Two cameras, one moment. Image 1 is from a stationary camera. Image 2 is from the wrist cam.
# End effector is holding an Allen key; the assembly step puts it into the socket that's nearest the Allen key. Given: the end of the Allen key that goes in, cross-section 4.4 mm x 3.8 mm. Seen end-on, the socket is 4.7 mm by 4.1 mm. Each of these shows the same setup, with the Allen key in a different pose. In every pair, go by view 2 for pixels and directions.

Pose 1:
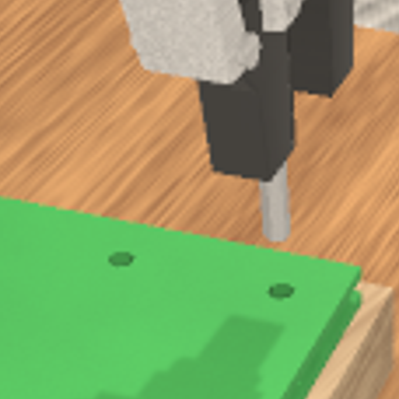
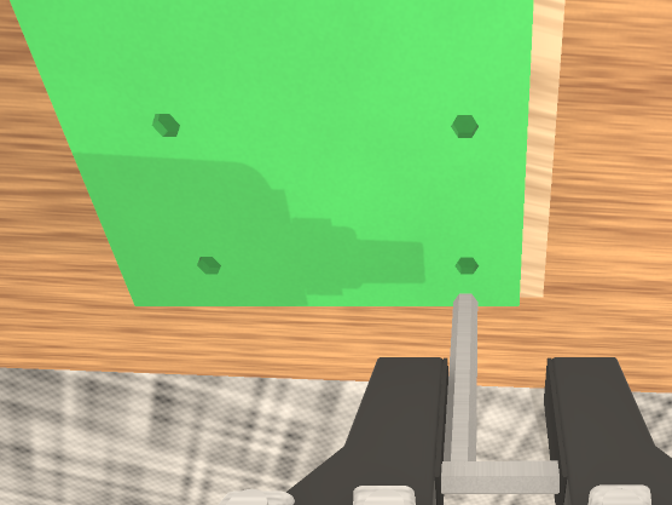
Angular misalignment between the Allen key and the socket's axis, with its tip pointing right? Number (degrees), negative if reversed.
0.0
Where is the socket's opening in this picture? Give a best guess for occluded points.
[466, 266]
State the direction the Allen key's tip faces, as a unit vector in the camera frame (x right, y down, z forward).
[-0.01, -0.55, 0.83]
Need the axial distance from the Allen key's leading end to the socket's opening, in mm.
10.9

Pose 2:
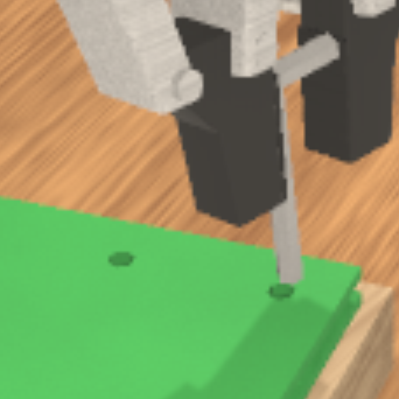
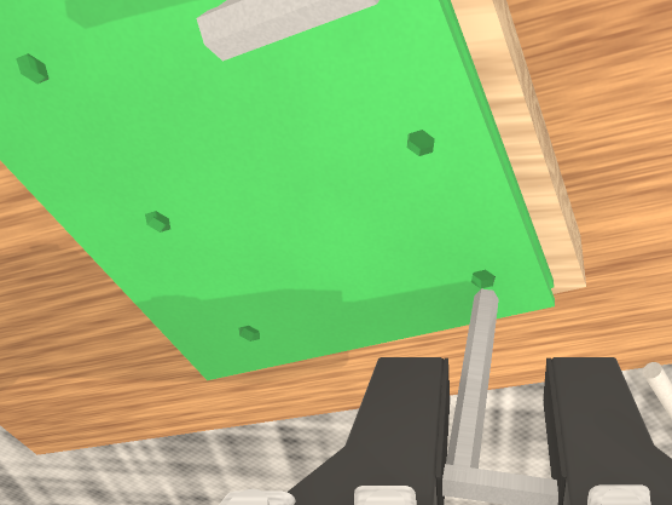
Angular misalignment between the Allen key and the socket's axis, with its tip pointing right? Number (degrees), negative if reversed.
2.4
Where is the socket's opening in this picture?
[483, 279]
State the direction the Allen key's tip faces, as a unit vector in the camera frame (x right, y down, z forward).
[0.10, -0.60, 0.79]
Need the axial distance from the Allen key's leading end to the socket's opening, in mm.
2.9

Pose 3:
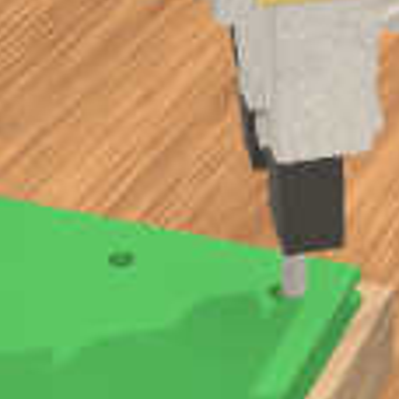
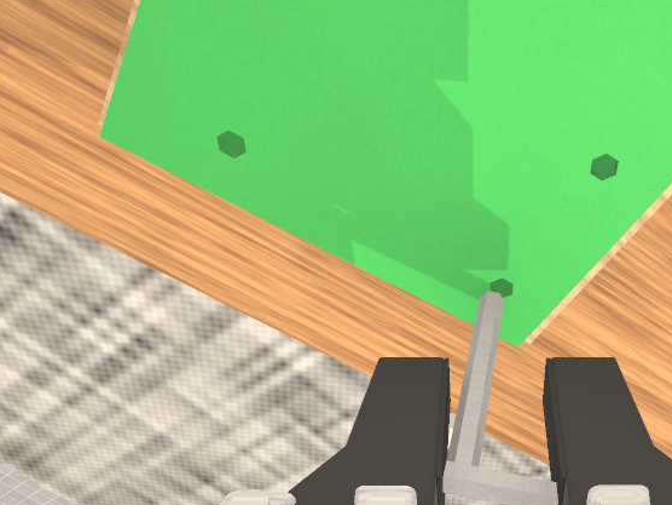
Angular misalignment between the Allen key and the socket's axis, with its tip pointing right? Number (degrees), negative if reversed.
5.8
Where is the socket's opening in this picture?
[501, 288]
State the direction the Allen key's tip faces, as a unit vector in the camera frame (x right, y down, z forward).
[0.12, -0.58, 0.81]
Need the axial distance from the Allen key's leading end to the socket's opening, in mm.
0.8

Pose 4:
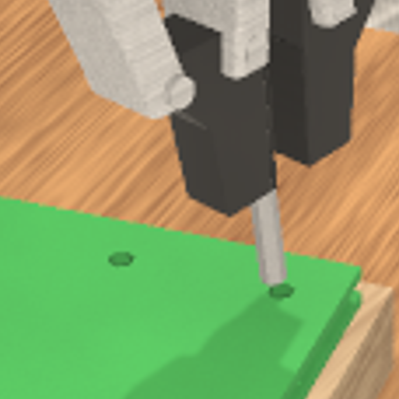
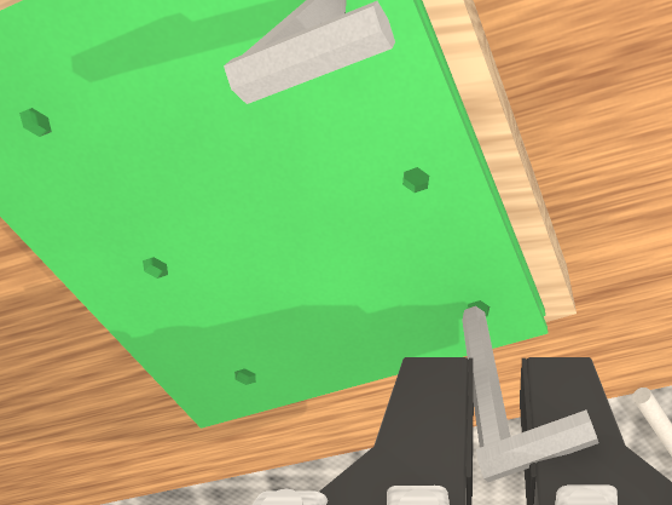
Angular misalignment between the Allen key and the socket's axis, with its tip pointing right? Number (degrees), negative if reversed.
-5.6
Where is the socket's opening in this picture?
[478, 310]
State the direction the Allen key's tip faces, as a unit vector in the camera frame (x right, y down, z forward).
[-0.11, -0.40, 0.91]
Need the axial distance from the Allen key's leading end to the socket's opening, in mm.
2.3

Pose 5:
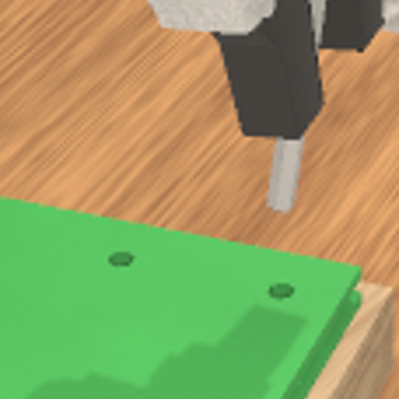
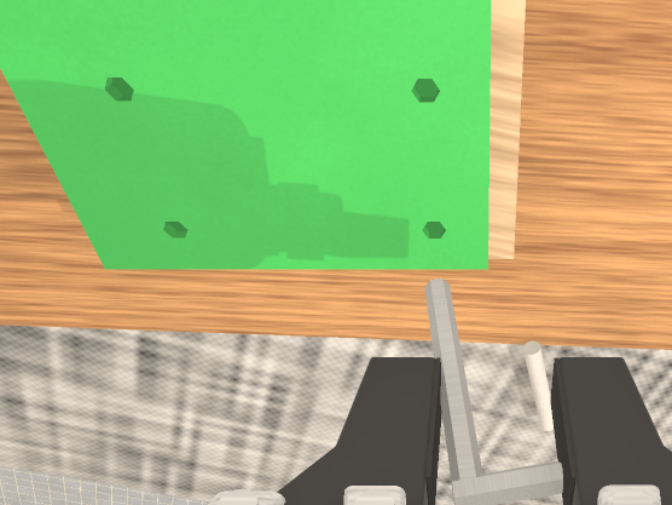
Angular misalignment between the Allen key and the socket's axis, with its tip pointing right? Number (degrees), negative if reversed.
-10.8
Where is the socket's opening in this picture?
[434, 230]
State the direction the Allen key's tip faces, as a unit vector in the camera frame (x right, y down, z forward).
[-0.18, -0.72, 0.67]
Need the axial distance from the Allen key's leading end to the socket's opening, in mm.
15.5

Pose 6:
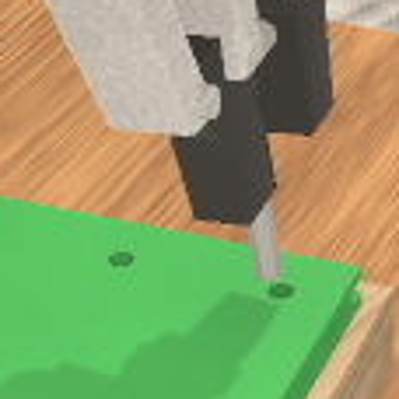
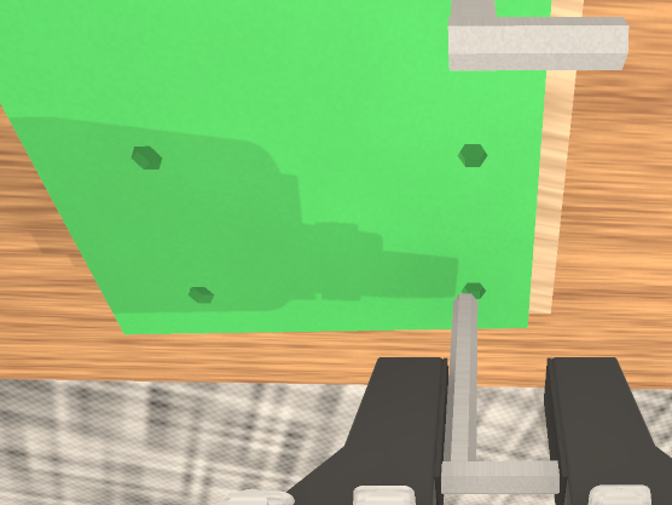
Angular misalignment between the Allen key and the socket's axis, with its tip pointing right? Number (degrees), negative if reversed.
1.4
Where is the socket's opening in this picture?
[473, 291]
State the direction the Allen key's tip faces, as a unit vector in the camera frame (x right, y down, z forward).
[-0.01, -0.55, 0.83]
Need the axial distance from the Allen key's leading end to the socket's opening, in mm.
3.8
